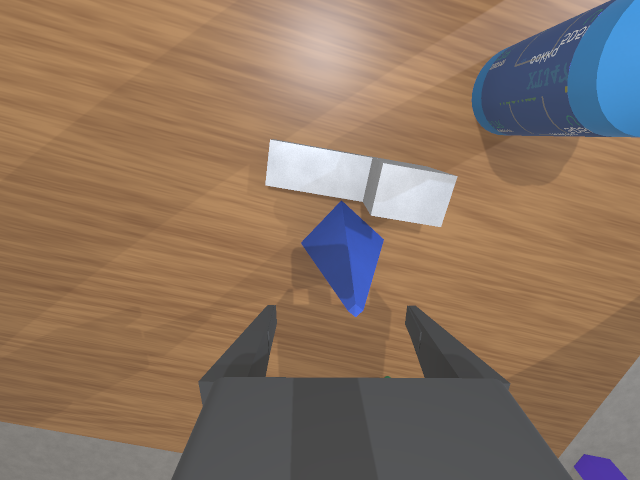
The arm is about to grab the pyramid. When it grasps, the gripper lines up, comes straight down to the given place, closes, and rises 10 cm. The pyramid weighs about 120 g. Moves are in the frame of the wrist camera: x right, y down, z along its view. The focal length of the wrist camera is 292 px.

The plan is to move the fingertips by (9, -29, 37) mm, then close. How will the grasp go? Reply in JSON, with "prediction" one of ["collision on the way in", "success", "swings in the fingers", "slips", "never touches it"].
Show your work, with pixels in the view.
Open fingertips: (300, 251) and (403, 252)
Their height above the table: 90 mm
Way in: clear.
Between the pads: nothing. They close 11 mm to the side of it.
Answer: {"prediction": "never touches it"}
